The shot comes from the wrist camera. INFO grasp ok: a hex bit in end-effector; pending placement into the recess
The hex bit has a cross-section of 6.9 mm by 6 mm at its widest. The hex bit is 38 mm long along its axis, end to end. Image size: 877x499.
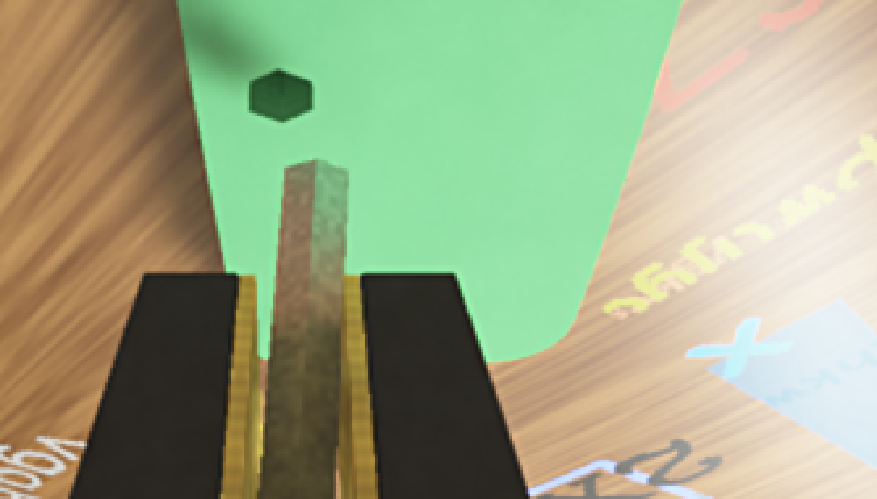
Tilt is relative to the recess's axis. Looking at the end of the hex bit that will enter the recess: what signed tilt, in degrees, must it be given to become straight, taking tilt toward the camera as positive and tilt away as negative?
-7°
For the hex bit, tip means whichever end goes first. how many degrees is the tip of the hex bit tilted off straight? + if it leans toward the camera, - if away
+7°
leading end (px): (316, 176)
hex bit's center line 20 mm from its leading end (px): (304, 375)
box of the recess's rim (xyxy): [245, 70, 314, 122]
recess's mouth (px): (280, 96)
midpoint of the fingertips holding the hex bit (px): (299, 354)
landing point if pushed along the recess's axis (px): (315, 126)
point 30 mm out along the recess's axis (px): (275, 377)
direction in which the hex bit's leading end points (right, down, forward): [0.06, -0.86, 0.50]
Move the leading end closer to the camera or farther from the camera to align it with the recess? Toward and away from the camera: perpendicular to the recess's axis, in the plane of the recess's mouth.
closer
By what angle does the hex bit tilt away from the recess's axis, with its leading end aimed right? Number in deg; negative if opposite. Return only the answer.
3
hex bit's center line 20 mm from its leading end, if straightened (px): (319, 363)
